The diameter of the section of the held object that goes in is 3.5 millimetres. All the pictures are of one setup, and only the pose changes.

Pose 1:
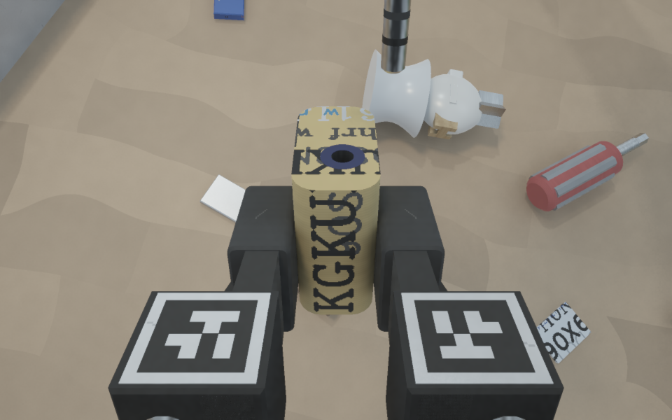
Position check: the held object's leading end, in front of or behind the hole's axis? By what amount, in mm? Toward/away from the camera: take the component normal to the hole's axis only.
in front, 3.3 mm
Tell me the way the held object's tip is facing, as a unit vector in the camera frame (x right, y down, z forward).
[0.00, 0.77, 0.63]
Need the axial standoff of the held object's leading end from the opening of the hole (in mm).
17.2 mm

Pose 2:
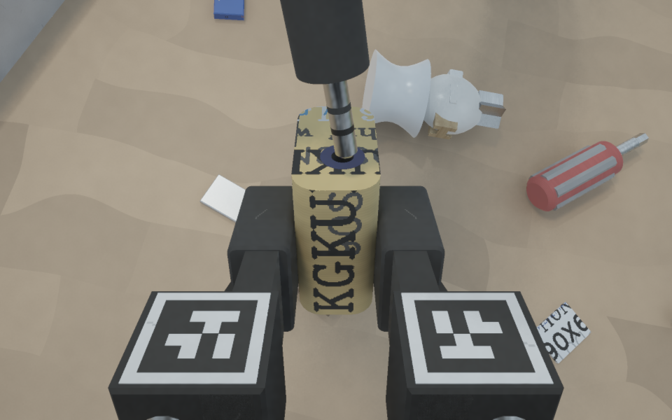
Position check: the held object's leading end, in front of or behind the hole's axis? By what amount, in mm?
in front, 5.8 mm
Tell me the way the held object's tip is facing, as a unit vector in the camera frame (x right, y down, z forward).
[0.15, 0.79, 0.59]
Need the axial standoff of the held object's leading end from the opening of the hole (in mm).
4.3 mm

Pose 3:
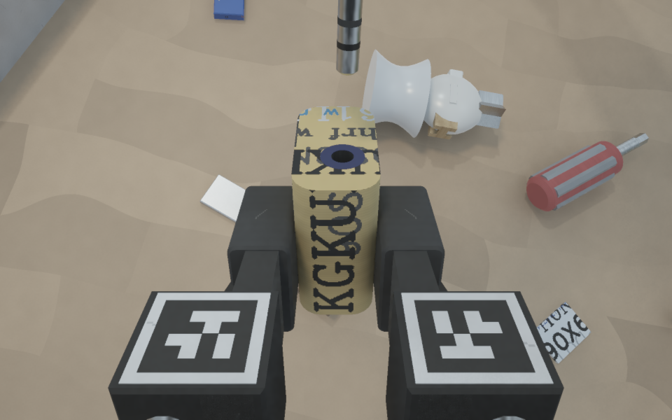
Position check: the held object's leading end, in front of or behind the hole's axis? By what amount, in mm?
behind, 2.2 mm
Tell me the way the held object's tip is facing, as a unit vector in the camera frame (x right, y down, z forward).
[-0.03, 0.75, 0.67]
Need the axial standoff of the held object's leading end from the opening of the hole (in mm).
14.2 mm

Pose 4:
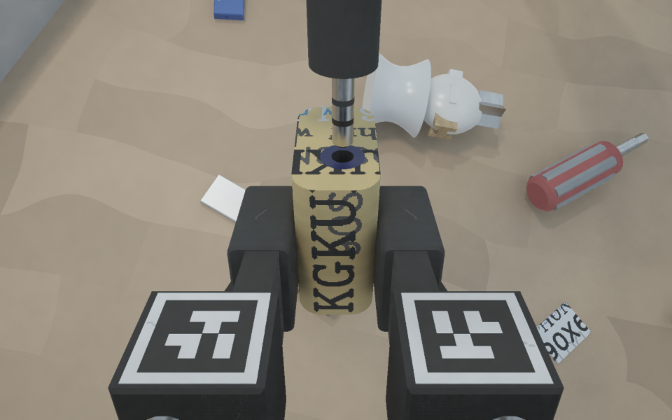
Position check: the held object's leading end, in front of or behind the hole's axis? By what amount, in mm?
0.0 mm
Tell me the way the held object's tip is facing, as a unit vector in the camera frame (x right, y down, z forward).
[0.00, 0.77, 0.63]
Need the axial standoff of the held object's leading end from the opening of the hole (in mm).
2.5 mm

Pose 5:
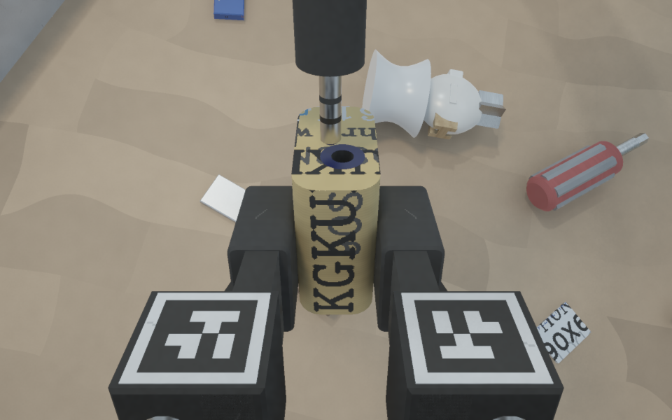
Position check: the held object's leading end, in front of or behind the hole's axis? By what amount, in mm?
behind, 1.1 mm
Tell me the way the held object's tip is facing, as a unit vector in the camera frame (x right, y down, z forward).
[0.00, 0.77, 0.63]
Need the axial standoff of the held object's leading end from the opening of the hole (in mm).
2.4 mm

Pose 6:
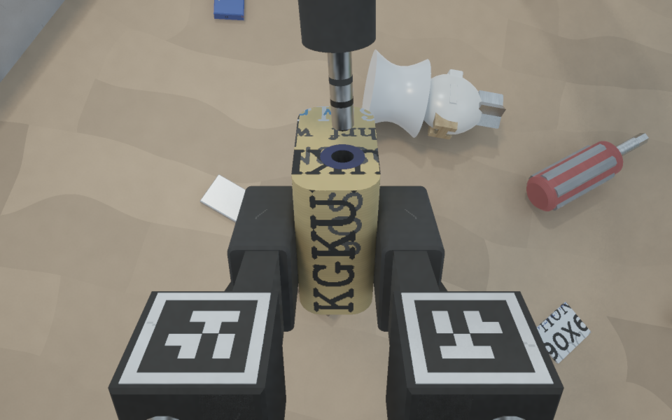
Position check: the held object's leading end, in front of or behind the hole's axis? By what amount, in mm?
in front, 2.6 mm
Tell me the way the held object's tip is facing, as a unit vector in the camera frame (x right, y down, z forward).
[0.05, 0.79, 0.61]
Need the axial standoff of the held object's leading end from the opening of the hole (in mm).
7.1 mm

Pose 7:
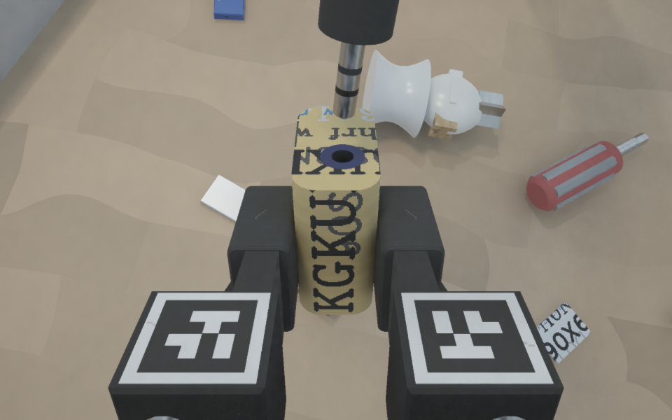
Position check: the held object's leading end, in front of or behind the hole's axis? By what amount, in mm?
in front, 1.7 mm
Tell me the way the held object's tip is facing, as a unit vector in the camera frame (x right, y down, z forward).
[-0.11, 0.73, 0.67]
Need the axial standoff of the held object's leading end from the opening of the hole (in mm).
8.8 mm
